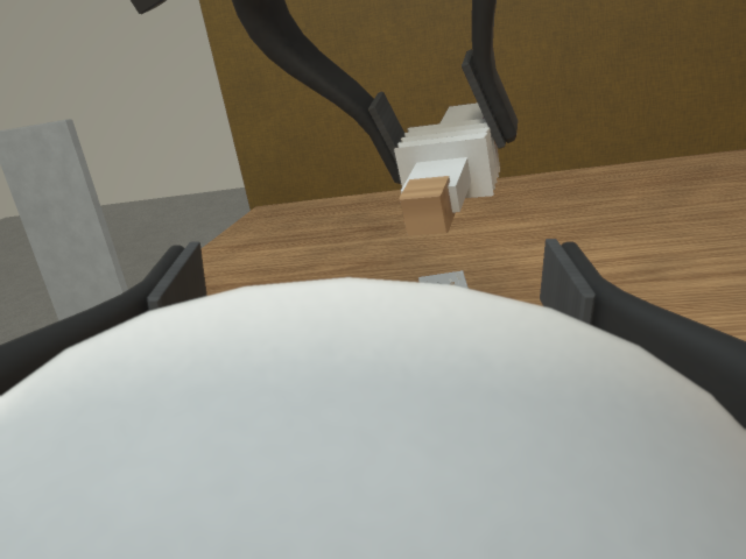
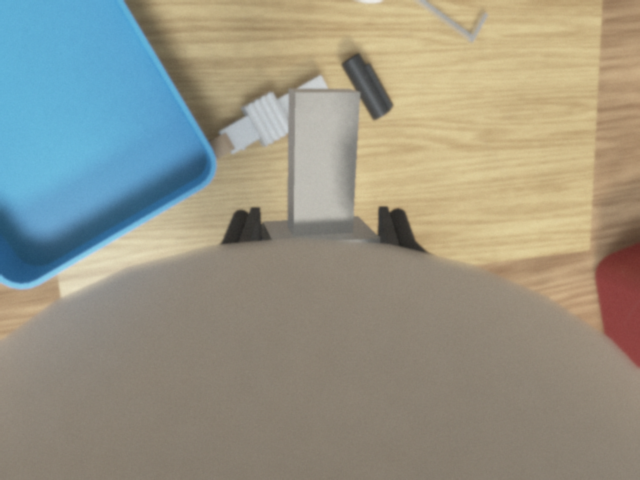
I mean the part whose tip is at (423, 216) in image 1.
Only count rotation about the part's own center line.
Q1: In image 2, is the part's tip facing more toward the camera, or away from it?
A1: Away

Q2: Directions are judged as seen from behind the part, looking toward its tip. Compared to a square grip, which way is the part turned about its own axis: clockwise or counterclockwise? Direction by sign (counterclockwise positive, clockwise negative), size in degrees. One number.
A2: 15.4

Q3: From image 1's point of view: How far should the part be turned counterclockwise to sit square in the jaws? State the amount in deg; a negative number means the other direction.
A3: 15.4

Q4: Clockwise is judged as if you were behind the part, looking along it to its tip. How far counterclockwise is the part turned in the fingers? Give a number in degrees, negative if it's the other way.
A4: 15.4
